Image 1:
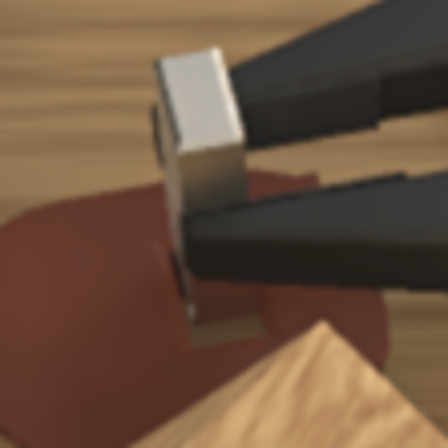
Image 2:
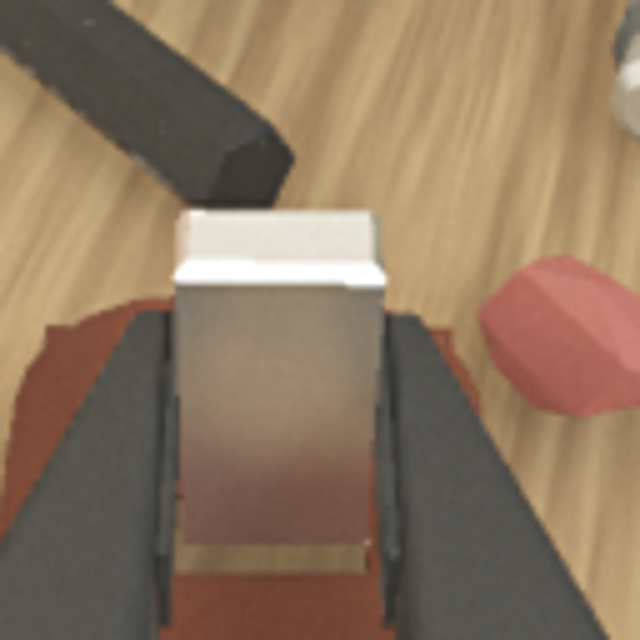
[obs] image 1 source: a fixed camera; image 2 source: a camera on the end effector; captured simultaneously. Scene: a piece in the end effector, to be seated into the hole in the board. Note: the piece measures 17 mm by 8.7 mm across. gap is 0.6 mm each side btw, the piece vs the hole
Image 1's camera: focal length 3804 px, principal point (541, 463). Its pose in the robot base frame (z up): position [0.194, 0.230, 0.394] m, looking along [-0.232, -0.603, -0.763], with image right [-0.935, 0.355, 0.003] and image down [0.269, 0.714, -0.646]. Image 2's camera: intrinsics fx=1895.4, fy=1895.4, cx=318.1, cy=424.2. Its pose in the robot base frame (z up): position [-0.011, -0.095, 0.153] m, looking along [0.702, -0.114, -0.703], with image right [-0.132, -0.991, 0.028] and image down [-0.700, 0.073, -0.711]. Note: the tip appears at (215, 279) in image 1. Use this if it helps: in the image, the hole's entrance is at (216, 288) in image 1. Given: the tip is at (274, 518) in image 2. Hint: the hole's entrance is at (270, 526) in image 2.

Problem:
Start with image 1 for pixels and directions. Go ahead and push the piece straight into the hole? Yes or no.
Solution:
Yes. It's lined up and straight, so push it straight in.

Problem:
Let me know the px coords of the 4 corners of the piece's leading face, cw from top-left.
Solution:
(179, 244), (229, 235), (251, 315), (201, 325)

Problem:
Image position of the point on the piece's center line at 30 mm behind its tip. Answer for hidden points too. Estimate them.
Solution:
(199, 118)

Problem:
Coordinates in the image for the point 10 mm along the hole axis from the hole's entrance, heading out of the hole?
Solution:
(211, 236)

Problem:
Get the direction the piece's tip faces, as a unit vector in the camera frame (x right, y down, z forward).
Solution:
[0.00, 0.65, 0.76]

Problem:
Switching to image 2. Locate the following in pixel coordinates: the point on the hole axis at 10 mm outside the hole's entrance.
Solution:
(271, 453)

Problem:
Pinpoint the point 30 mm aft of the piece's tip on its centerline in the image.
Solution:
(279, 275)

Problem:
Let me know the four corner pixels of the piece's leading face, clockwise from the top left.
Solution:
(195, 491), (353, 492), (355, 545), (193, 544)

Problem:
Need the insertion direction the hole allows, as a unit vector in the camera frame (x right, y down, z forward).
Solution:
[-0.03, 0.71, 0.70]

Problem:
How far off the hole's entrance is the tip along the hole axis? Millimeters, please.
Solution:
1 mm

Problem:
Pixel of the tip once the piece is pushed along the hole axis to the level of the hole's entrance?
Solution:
(274, 526)

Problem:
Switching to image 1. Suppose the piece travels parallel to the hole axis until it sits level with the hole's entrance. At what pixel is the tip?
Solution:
(215, 286)

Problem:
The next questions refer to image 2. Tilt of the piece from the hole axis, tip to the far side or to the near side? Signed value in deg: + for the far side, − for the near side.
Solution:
0
